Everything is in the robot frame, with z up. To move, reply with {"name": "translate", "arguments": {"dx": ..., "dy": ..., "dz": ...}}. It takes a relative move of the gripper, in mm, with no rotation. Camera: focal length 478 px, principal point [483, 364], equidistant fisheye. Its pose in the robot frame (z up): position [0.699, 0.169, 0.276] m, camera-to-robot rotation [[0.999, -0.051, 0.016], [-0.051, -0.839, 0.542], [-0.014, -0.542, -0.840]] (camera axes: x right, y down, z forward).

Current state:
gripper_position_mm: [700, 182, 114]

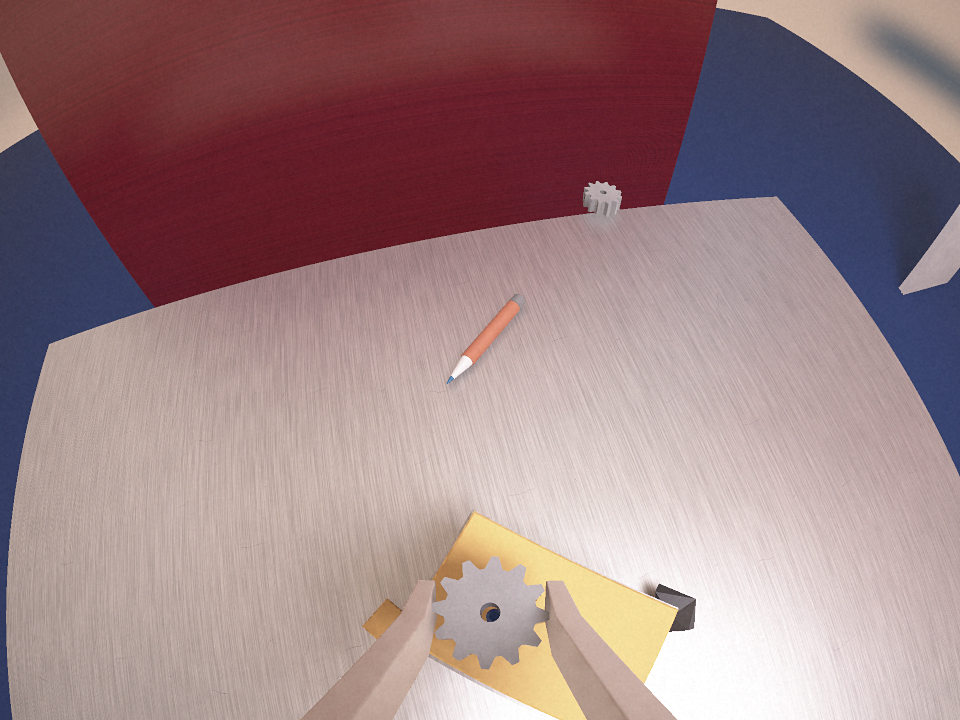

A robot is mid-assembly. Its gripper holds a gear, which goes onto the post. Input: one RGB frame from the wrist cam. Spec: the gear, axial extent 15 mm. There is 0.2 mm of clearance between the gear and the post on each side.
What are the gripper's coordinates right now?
[700, 182, 114]
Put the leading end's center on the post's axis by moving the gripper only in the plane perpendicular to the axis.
{"name": "translate", "arguments": {"dx": 1, "dy": 0, "dz": 0}}
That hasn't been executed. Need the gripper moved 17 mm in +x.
{"name": "translate", "arguments": {"dx": 17, "dy": 0, "dz": 0}}
